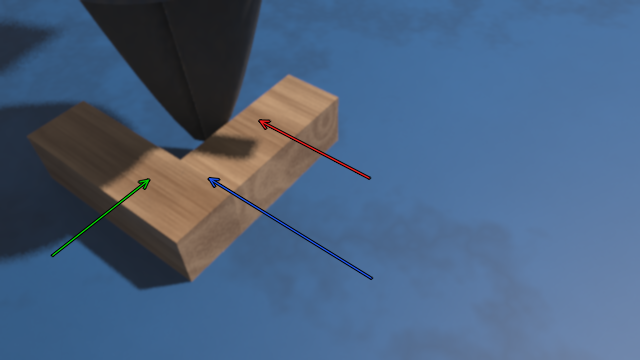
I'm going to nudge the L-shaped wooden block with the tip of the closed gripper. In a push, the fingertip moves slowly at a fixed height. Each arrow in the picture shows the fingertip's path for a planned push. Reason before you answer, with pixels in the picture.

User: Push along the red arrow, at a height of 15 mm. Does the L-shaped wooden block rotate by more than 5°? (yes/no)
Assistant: Center of mass: [191, 168]
Path: [369, 178] to [260, 121]
Looking along the push, its line passes 30 mm right of the center of mass.
Pushing on the right turns it counterclockwise.
Answer: yes
